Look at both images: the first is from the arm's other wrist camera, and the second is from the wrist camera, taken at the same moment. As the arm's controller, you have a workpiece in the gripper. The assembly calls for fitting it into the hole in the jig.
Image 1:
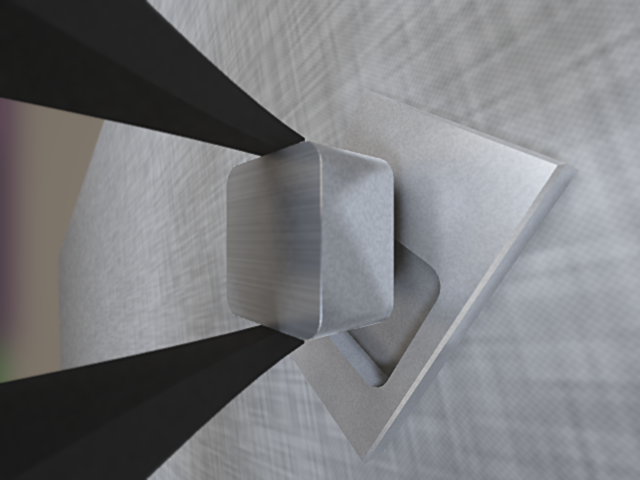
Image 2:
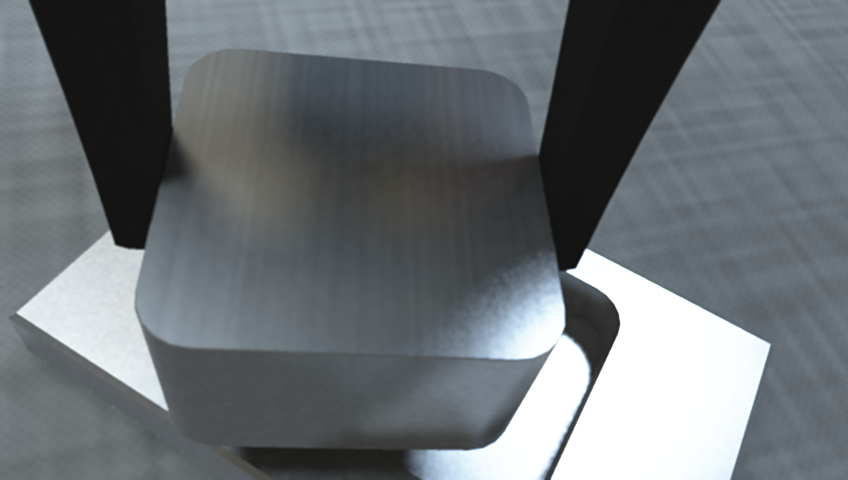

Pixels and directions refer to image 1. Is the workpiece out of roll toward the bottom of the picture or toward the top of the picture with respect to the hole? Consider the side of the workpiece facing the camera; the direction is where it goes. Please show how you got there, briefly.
Across its leading end, its midline runs from [334, 312] to [334, 168]
Matched to the hole, that would run from [310, 297] to [363, 173]
So it's rolled about 32° toward the top of the picture
Answer: up
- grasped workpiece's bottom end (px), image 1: [334, 240]
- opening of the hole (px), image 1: [360, 293]
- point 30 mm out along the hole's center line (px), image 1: [276, 306]
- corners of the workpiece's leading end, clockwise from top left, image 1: [291, 178], [394, 154], [394, 326], [291, 302]
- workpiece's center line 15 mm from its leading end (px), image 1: [291, 240]
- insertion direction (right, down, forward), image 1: [0.75, 0.00, 0.66]
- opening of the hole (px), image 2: [454, 337]
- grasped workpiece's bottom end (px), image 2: [348, 298]
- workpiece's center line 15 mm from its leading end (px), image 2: [355, 229]
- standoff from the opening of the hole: 10.1 mm
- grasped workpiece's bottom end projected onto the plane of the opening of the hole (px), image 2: [344, 336]
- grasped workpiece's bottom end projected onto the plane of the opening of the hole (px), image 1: [358, 240]
